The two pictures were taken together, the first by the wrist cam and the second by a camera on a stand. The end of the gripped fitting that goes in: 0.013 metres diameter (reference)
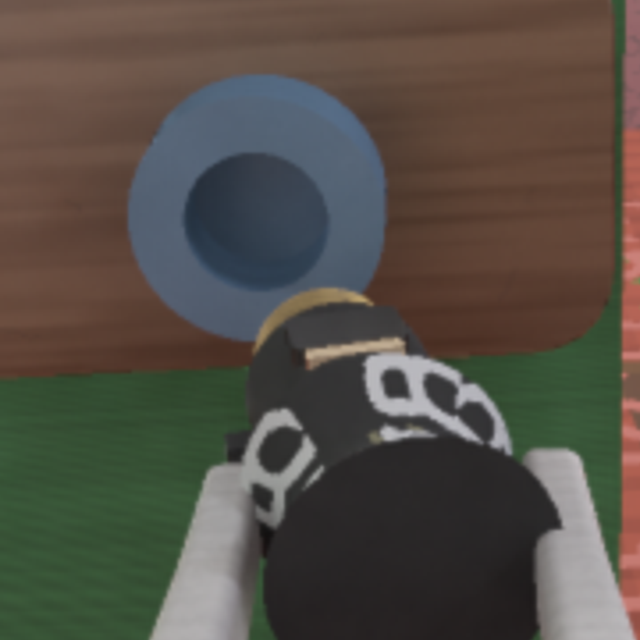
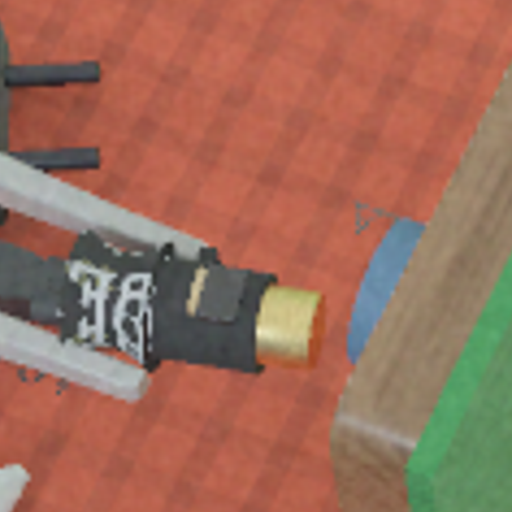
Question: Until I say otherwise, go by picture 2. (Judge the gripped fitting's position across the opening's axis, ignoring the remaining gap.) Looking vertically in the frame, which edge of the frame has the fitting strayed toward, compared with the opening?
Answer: The bottom edge

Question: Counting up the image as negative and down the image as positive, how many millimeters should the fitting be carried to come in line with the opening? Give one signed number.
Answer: -9.6 mm

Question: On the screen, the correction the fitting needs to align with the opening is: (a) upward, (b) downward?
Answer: (a) upward

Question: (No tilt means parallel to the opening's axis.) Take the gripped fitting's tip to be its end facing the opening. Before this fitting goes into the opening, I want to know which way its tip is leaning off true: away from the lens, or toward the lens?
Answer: Away from the lens

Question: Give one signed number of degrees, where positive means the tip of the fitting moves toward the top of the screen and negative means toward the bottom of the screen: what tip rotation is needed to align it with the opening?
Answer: -11

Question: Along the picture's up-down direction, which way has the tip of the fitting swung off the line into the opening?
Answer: Upward

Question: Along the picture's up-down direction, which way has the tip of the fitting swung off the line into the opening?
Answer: Upward

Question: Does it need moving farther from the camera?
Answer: No.

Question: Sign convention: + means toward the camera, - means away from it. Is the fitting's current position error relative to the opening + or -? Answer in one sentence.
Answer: The error is -.
